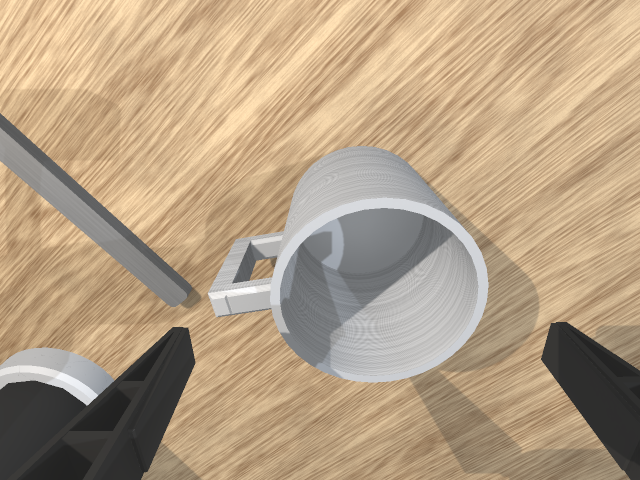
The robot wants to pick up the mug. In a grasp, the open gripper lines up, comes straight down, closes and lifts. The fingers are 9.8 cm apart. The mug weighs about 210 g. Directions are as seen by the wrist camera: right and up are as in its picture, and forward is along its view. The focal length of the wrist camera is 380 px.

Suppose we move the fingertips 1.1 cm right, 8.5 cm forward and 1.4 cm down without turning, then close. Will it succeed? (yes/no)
no

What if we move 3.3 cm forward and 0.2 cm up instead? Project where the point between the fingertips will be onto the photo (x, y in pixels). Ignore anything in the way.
(355, 314)

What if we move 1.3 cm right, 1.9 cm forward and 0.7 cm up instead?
(398, 307)

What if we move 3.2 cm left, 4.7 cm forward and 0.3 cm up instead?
(273, 303)
